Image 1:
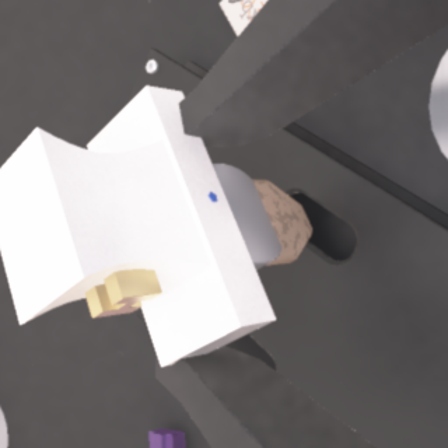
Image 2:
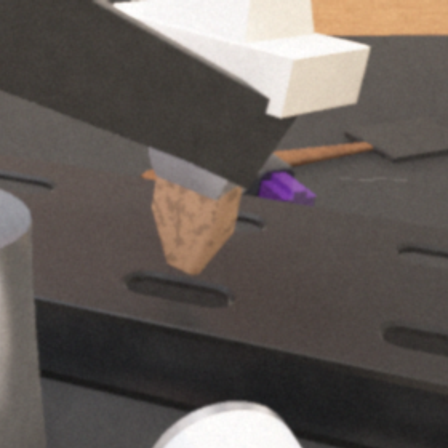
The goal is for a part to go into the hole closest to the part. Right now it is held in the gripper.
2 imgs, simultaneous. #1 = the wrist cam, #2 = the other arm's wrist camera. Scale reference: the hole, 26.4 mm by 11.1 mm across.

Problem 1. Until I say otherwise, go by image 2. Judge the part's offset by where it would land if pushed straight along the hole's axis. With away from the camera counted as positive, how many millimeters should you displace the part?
1.1 mm
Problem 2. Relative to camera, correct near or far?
Far
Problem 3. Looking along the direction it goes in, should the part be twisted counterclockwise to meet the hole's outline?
Yes.
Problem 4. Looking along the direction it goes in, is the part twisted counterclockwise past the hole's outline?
No.
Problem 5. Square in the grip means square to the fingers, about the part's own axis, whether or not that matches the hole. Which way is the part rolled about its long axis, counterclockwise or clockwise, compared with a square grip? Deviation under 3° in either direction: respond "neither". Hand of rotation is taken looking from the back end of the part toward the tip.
counterclockwise
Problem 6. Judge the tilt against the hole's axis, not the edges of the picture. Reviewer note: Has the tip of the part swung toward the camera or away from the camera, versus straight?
The tip has swung 5° toward the camera.
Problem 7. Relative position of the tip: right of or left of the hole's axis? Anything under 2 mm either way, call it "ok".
ok
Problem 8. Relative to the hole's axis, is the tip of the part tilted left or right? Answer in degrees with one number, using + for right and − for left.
-1
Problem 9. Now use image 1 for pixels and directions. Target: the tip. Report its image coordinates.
[302, 220]
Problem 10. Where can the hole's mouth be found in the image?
[314, 225]
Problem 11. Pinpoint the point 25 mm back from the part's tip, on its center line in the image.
[243, 221]
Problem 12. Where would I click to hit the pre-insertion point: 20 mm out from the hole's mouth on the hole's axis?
[274, 221]
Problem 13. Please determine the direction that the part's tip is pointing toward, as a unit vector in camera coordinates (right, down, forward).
[0.75, 0.01, 0.67]
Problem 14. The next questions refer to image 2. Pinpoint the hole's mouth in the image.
[178, 288]
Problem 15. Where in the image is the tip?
[183, 267]
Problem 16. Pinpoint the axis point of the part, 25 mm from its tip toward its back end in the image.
[201, 166]
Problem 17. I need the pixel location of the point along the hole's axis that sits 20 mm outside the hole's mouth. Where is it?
[189, 213]
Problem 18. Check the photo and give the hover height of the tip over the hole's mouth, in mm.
6.5
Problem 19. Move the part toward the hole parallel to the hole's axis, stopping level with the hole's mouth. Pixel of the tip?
[179, 290]
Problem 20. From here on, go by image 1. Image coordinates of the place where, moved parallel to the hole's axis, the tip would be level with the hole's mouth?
[314, 221]
